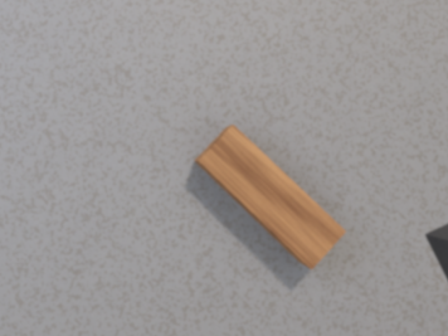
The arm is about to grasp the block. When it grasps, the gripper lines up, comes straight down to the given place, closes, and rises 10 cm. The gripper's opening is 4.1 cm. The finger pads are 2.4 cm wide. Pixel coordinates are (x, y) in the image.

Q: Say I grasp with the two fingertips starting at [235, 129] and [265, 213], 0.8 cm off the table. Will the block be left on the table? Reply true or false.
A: true
